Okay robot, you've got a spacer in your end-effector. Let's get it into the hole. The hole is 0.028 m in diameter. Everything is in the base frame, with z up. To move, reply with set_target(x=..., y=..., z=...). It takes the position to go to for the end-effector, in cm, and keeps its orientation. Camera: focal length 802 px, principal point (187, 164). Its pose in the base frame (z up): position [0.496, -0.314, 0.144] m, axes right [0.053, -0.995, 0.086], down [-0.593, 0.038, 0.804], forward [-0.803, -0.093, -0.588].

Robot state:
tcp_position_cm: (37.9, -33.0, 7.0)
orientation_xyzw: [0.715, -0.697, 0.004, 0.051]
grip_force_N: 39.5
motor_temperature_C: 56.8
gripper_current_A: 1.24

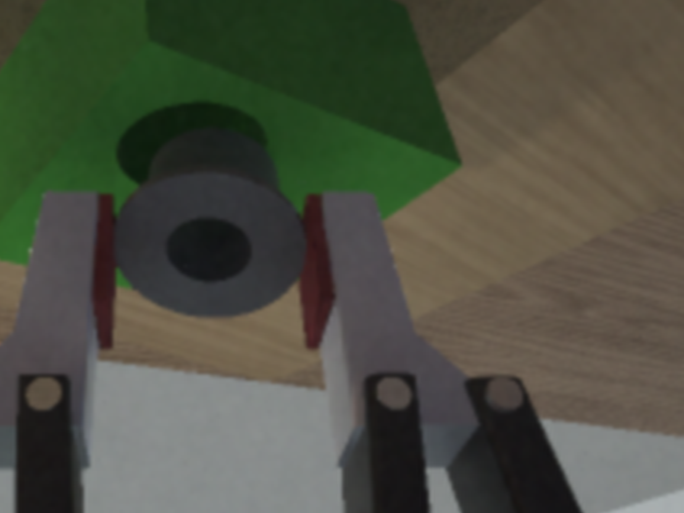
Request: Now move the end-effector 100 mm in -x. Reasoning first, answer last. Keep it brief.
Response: Now at (37.9, -33.0, 7.0)
Move by (-10.0, 0.0, 0.0)
x: 37.9 - 10.0 = 27.9
y: -33.0 + 0.0 = -33.0
z: 7.0 + 0.0 = 7.0
So: set_target(x=27.9, y=-33.0, z=7.0)
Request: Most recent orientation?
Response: [0.715, -0.697, 0.004, 0.051]
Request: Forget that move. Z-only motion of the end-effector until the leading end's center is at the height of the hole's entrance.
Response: set_target(x=37.9, y=-33.0, z=6.6)
